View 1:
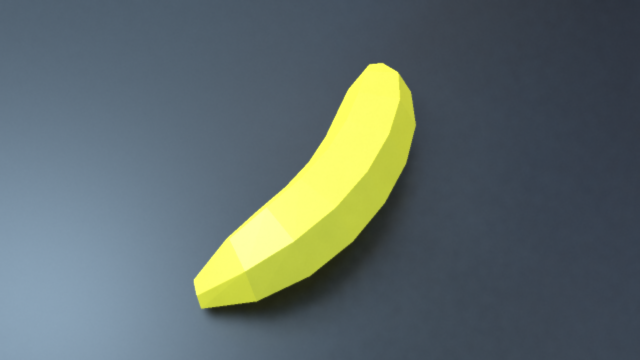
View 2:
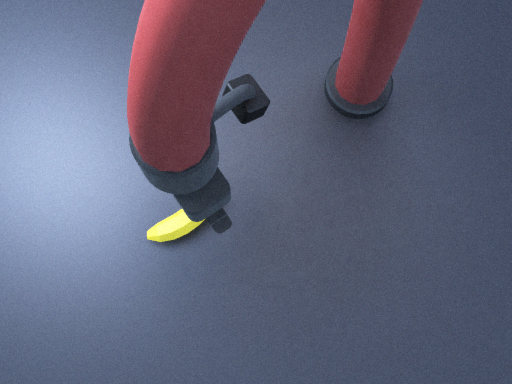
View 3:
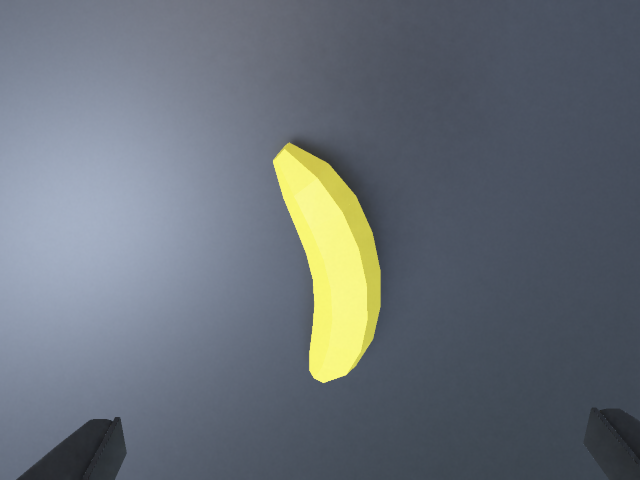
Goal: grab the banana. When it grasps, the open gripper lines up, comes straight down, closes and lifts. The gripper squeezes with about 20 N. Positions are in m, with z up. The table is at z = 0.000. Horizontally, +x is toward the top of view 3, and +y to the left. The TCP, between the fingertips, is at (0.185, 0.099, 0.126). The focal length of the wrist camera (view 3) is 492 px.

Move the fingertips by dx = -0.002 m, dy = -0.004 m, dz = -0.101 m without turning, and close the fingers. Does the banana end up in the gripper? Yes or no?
No

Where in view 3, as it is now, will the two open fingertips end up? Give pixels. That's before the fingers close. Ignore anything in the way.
(218, 264) and (465, 260)

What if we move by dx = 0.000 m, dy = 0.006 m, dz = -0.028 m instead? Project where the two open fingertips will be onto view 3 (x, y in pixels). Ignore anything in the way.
(138, 362) and (513, 355)

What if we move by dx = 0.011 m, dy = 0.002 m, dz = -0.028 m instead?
(145, 324) and (530, 318)

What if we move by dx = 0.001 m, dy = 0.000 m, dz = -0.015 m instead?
(146, 390) and (557, 382)
